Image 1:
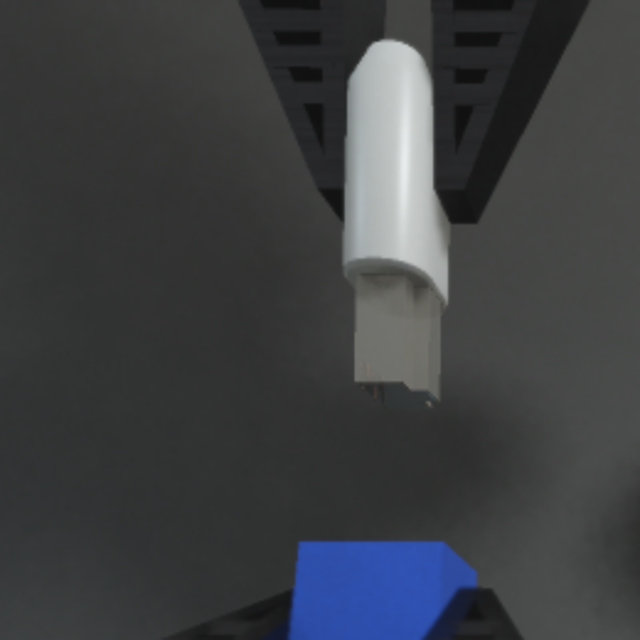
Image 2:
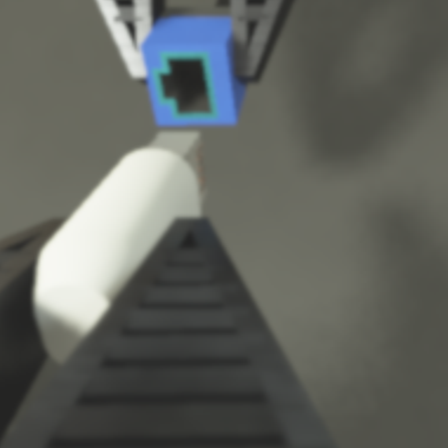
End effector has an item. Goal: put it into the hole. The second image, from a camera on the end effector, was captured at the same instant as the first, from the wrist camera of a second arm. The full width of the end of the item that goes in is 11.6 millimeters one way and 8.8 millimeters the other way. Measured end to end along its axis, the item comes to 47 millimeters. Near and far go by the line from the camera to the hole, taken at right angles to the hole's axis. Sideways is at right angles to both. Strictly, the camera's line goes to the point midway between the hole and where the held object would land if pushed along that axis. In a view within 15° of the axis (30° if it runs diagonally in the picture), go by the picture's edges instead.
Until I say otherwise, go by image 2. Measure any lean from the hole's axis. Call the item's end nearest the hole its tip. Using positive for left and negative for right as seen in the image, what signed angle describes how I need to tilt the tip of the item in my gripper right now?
5°

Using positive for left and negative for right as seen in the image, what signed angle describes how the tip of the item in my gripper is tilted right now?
-5°

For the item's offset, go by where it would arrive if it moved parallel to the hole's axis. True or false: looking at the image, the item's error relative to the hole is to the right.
True

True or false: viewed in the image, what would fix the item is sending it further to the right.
False

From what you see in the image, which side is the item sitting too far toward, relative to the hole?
The right

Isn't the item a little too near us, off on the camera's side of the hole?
No

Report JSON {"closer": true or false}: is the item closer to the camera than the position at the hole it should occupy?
{"closer": false}

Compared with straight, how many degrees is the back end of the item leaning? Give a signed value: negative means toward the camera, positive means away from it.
-8°

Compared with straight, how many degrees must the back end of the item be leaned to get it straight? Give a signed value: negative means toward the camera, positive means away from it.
+8°
